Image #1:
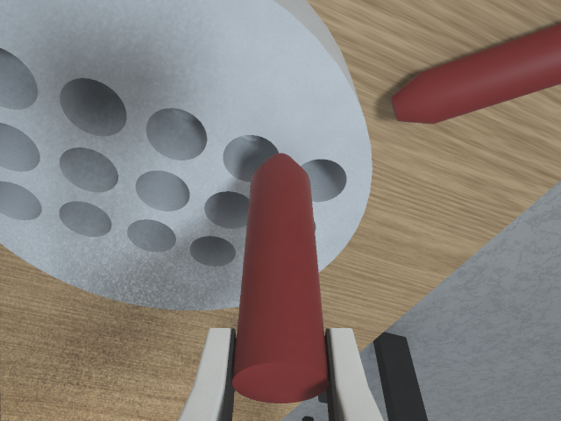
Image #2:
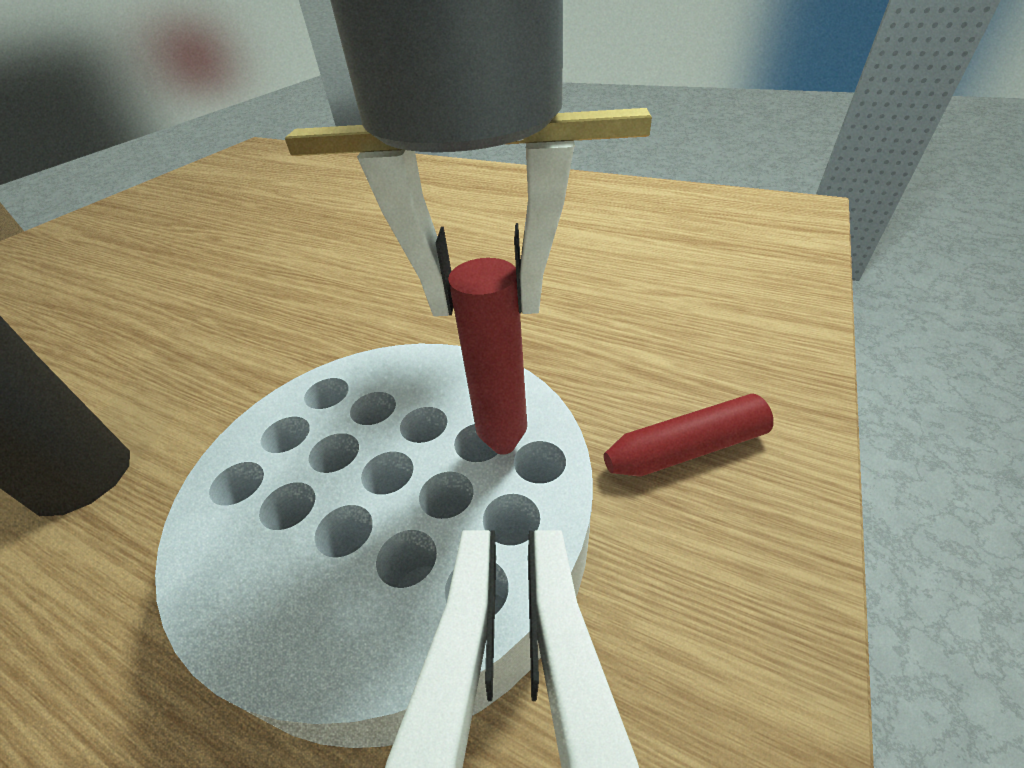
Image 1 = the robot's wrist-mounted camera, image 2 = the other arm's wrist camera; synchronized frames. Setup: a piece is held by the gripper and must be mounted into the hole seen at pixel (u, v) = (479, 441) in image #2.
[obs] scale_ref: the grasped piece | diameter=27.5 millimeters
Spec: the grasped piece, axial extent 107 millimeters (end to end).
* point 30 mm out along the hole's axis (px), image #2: (472, 404)
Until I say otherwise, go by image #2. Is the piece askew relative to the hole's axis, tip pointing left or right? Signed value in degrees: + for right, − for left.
0
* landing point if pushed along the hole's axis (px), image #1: (280, 163)
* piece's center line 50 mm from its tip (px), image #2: (495, 379)
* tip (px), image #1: (280, 164)
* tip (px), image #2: (503, 445)
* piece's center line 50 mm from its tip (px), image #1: (280, 238)
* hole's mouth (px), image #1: (251, 159)
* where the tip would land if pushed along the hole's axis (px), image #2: (503, 445)
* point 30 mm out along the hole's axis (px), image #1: (247, 200)
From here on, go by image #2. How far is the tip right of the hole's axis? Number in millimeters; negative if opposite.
13.3
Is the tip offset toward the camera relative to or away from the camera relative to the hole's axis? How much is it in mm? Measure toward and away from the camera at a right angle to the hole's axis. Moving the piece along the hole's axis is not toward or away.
toward, 5.2 mm
